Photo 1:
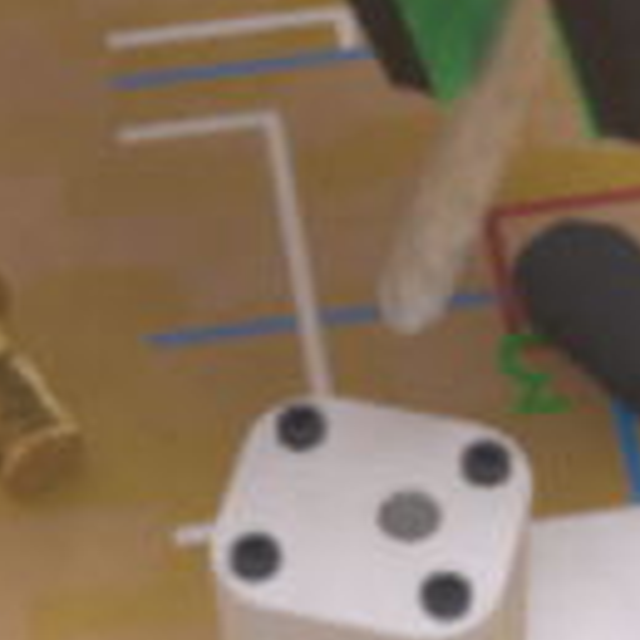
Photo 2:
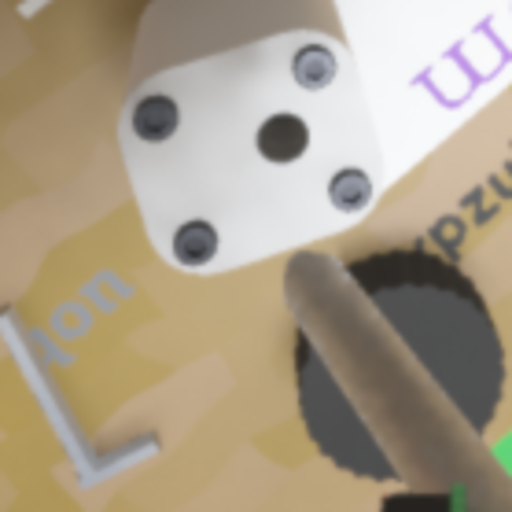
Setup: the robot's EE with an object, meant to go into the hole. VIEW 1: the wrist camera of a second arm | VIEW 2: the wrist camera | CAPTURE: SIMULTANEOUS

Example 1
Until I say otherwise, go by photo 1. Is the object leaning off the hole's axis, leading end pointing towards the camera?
no
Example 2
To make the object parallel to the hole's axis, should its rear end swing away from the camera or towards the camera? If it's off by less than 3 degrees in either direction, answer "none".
away
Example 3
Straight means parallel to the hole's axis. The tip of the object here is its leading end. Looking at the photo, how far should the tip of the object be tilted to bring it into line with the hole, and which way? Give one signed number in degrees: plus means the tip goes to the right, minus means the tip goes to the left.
13°
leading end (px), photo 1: [402, 319]
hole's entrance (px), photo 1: [409, 516]
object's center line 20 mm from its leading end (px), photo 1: [449, 208]
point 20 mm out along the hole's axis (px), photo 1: [405, 403]
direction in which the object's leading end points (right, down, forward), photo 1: [-0.23, 0.45, 0.86]
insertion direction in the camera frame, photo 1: [0.01, 0.58, 0.82]
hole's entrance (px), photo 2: [283, 138]
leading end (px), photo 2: [300, 266]
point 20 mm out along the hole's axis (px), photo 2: [292, 207]
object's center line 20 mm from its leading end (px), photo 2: [376, 369]
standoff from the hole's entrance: 33.5 mm
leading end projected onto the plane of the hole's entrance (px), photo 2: [282, 138]
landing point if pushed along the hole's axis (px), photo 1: [409, 515]
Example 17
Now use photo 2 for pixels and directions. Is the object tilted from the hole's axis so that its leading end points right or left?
left
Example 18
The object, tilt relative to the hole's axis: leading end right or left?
left
